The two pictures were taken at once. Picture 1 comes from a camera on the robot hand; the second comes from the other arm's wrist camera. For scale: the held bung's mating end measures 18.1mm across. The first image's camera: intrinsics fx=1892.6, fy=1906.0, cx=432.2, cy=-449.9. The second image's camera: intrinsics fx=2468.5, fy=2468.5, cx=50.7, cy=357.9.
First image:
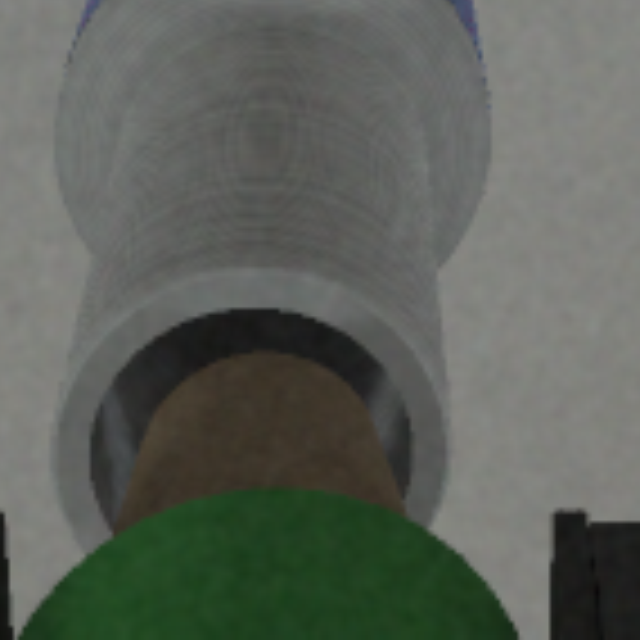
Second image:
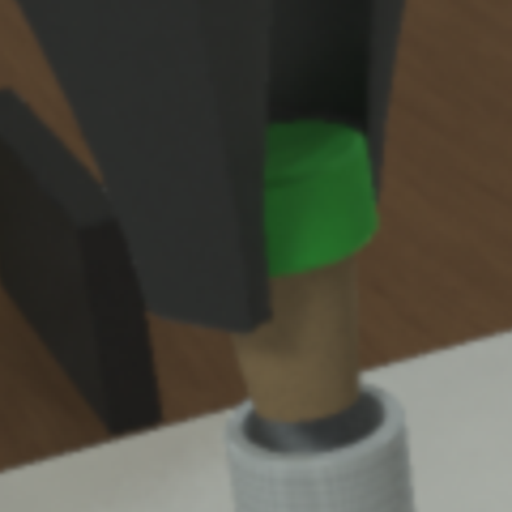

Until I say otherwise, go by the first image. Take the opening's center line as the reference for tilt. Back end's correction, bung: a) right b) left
b

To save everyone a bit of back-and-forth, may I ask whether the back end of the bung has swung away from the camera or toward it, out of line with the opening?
Toward

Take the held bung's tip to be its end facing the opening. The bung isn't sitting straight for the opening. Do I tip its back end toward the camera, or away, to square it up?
Away

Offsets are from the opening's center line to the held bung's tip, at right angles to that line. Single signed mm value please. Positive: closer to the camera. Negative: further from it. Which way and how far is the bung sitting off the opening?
1
